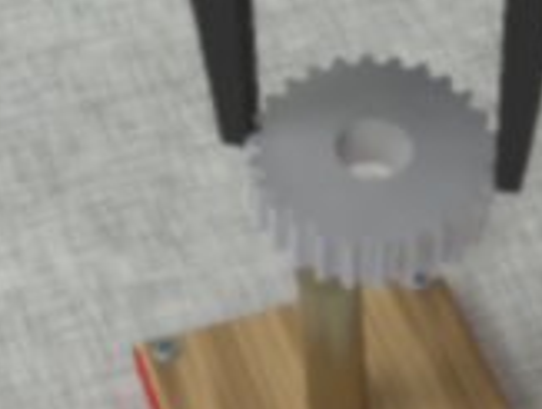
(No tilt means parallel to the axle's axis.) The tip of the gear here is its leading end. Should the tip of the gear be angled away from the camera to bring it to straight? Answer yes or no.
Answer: no
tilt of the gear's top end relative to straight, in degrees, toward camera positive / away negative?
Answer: +6°
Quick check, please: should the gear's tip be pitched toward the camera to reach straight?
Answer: Yes
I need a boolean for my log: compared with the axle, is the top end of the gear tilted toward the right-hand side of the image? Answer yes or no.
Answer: yes
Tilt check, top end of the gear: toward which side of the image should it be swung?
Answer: Left
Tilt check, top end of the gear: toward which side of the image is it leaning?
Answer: Right
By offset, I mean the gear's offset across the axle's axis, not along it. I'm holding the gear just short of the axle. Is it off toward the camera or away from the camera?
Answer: It's off toward the camera.
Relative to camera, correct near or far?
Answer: Far
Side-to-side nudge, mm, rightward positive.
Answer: -9 mm
